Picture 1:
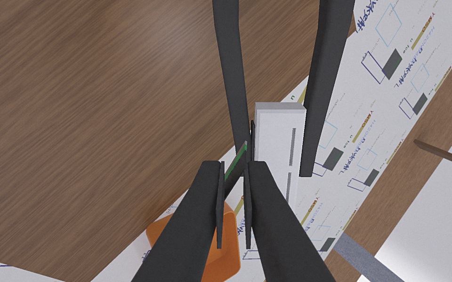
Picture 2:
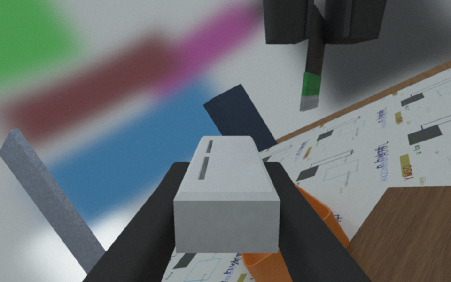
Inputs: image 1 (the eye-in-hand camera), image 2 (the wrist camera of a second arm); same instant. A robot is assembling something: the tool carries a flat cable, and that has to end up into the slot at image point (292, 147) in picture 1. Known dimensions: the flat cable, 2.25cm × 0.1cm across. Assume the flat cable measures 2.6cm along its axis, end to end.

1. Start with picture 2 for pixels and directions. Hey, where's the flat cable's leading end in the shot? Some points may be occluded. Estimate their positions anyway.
[309, 108]

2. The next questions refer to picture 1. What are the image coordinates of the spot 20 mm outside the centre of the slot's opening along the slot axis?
[300, 165]

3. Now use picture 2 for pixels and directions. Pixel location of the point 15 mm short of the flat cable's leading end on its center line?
[316, 56]

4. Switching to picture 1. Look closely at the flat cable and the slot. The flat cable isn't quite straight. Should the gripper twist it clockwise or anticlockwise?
anticlockwise

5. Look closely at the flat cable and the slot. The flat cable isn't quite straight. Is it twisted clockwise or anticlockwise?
clockwise

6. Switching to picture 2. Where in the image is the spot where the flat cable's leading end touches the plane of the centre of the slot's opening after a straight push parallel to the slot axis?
[305, 168]

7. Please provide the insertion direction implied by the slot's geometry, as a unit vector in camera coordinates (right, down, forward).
[0.00, 0.98, 0.21]

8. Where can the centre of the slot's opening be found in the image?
[204, 166]

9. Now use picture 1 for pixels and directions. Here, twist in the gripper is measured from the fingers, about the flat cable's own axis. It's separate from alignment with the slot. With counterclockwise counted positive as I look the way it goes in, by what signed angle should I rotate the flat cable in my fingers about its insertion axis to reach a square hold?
28°

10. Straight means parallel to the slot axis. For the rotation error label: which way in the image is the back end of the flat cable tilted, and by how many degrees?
Left, 3°

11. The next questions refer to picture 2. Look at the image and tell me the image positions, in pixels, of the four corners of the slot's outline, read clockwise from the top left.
[205, 156], [209, 156], [204, 179], [198, 179]

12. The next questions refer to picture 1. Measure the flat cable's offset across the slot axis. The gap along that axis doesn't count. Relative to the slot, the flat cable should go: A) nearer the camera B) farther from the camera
B

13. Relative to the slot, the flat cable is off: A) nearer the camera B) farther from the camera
A

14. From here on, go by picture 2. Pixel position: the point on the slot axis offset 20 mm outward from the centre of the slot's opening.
[203, 103]

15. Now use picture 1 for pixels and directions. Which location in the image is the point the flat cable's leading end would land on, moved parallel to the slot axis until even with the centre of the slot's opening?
[234, 143]

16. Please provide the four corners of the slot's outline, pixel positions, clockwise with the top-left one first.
[292, 128], [295, 128], [291, 165], [289, 165]

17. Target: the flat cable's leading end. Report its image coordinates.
[234, 159]

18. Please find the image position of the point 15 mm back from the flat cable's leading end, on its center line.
[232, 175]

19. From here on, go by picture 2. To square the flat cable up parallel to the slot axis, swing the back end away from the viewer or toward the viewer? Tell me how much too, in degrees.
1 deg toward
